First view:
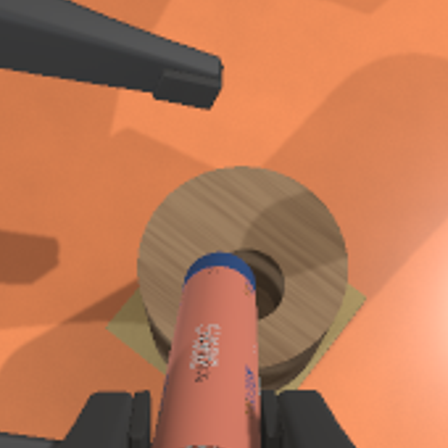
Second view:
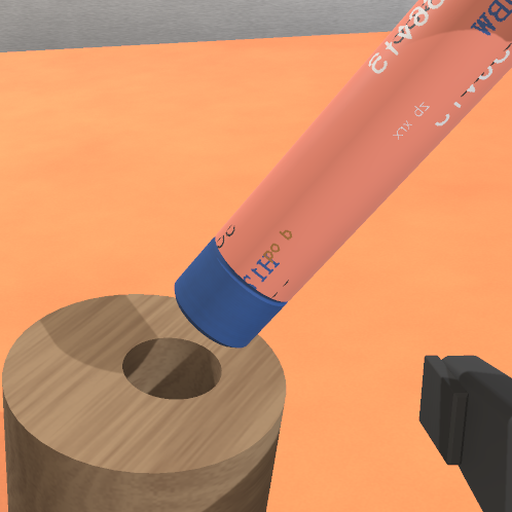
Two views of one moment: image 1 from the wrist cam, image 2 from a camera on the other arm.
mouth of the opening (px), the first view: (247, 285)
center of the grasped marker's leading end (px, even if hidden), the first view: (219, 285)
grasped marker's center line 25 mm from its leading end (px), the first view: (216, 324)
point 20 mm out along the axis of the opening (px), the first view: (251, 260)
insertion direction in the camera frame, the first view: [0.00, 0.26, 0.97]
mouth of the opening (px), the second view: (172, 367)
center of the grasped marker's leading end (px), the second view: (208, 316)
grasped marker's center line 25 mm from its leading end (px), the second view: (310, 204)
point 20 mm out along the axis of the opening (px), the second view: (179, 271)
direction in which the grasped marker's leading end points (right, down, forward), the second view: [-0.59, 0.70, 0.40]
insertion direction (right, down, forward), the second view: [-0.06, 0.86, 0.51]
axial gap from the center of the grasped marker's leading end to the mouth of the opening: 0.0156 m
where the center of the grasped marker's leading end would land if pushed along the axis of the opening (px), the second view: (200, 390)
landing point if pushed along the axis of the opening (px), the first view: (218, 302)
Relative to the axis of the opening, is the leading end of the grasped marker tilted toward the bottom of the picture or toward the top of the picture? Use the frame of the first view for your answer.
up
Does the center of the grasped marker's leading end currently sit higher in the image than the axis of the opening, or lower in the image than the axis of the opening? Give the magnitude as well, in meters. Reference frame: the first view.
lower, 0.0042 m
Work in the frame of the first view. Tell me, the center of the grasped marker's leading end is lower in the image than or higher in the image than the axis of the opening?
lower
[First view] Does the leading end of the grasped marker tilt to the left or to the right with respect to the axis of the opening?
right
